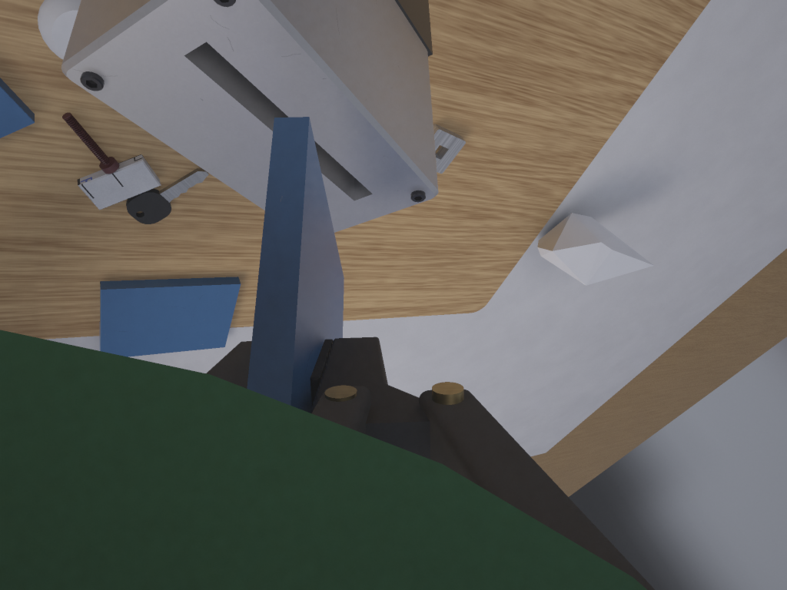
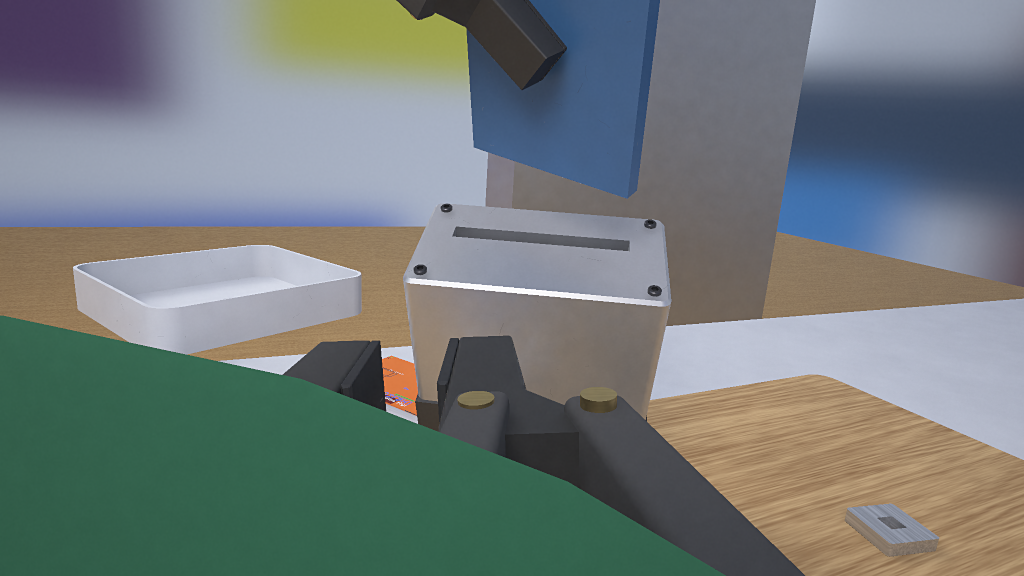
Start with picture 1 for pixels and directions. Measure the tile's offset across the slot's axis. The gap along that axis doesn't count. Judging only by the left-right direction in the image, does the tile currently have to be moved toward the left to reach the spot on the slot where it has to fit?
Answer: Yes
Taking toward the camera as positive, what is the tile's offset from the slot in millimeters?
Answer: 3 mm
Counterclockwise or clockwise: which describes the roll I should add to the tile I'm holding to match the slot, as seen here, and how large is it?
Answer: Counterclockwise, 29.3°.
